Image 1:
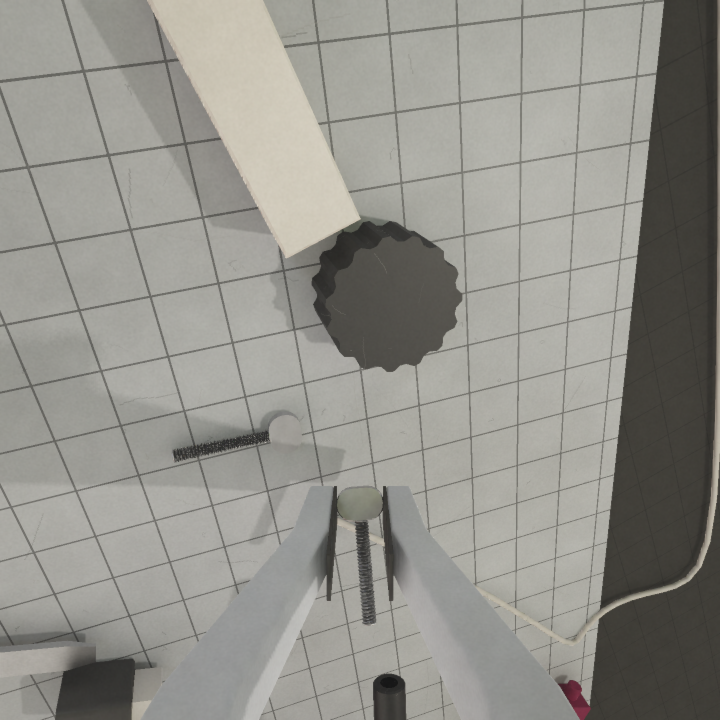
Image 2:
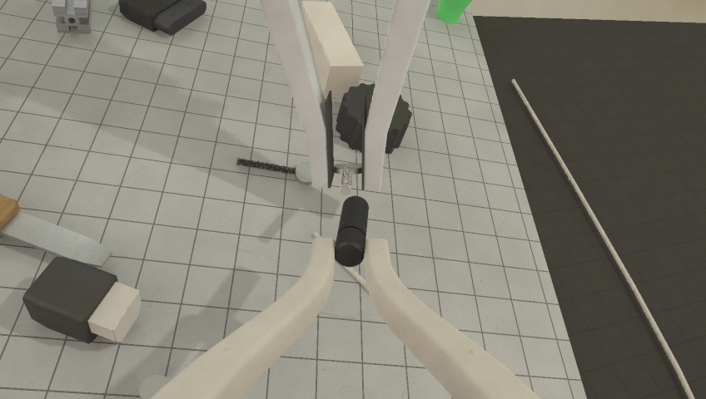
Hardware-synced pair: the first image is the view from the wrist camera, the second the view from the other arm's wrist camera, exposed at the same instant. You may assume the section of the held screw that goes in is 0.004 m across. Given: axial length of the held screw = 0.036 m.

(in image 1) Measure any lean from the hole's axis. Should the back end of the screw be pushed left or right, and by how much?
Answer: Right, 3.1°

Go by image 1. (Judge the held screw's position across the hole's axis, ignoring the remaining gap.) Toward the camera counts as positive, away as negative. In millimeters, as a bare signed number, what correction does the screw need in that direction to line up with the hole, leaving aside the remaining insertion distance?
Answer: 1

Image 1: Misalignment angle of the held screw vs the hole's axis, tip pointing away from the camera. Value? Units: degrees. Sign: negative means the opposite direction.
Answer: -9.9

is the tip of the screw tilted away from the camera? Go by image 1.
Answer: no
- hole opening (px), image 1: (389, 682)
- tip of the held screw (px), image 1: (369, 623)
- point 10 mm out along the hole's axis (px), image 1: (388, 646)
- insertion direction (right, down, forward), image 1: [0.03, 1.00, 0.07]
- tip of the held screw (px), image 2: (345, 189)
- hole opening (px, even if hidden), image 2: (355, 207)
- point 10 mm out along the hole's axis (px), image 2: (357, 193)
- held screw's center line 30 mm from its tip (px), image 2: (348, 169)
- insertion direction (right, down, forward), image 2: [-0.07, 0.46, -0.89]
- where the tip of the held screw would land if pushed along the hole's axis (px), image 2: (341, 210)
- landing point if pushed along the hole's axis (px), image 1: (371, 679)

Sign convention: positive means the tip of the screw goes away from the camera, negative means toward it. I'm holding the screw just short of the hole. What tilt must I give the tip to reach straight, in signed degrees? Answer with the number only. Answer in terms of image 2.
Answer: 10.3
